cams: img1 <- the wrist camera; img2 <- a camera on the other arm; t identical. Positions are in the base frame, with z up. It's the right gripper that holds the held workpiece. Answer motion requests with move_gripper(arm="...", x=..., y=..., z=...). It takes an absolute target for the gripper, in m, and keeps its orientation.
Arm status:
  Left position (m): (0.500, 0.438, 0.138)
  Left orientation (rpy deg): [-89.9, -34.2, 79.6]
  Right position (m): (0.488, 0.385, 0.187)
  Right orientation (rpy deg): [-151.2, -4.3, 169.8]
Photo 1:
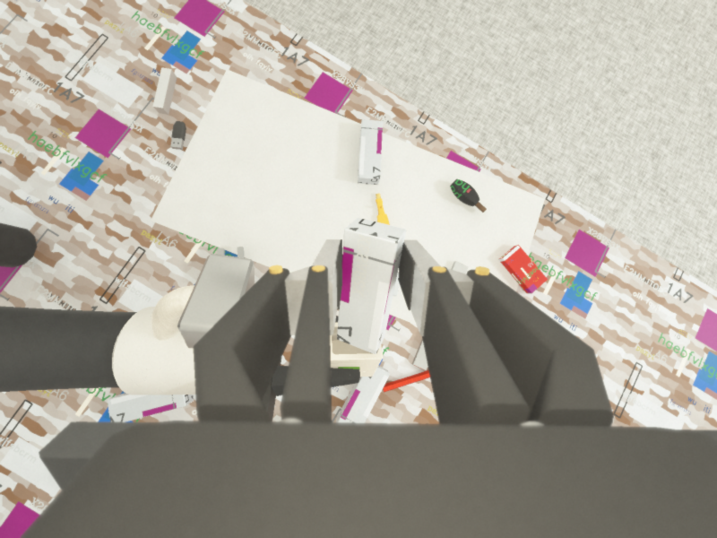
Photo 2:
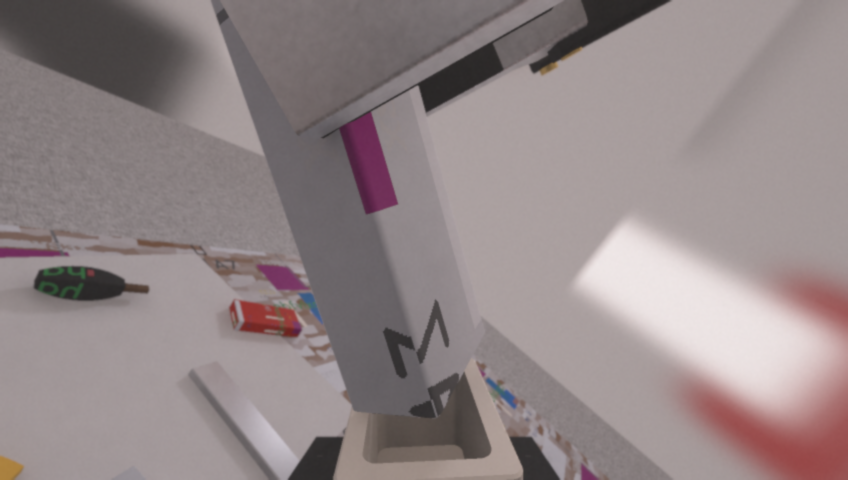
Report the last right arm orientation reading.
[-151.2, -4.3, 169.8]
